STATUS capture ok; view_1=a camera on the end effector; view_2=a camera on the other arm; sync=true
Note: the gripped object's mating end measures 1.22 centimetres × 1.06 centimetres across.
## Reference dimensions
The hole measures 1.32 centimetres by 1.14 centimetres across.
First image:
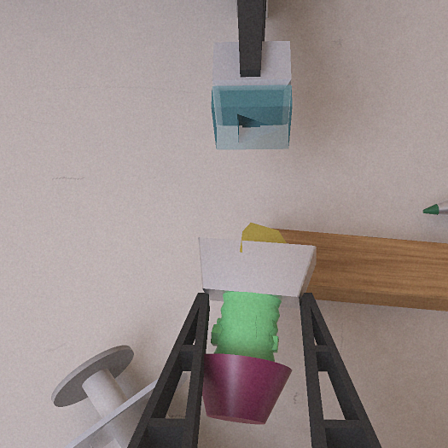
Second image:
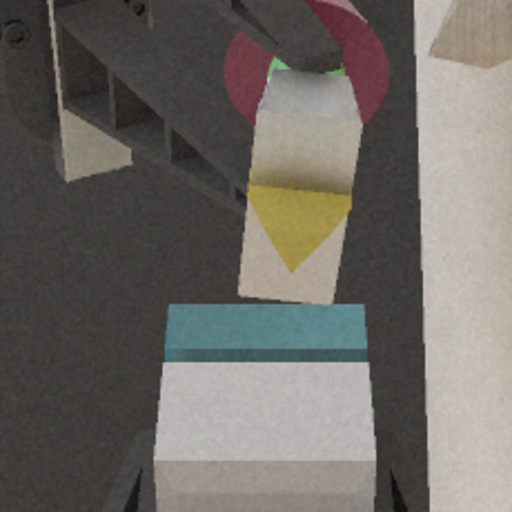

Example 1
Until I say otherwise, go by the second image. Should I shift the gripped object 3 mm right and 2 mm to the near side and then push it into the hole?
No. That move goes the wrong way. Tilt the gripped object's back end 3.1° left and 7.2° to the far side, pivoting on its leading end. Twist it 5.6° clockwise, as seen from its back end. Move the gripped object 3 mm left and 2 mm to the near side. Then push it straight in.
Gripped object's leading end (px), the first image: (261, 229)
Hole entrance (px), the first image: (252, 129)
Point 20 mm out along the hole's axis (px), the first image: (252, 193)
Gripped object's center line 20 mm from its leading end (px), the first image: (251, 304)
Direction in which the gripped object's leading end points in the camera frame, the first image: [0.14, -0.93, 0.35]
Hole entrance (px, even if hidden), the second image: (266, 388)
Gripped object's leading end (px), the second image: (294, 246)
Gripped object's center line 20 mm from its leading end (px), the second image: (301, 141)
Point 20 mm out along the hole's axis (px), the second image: (267, 273)
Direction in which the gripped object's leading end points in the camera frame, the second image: [-0.05, 0.70, -0.71]
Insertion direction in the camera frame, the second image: [0.00, 0.60, -0.80]
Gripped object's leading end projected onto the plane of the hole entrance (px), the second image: (297, 405)
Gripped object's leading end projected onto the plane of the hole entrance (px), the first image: (260, 136)
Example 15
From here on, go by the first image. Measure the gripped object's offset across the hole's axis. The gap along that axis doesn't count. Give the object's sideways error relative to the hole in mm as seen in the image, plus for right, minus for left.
+2 mm
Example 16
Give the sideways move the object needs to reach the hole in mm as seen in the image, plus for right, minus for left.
-2 mm
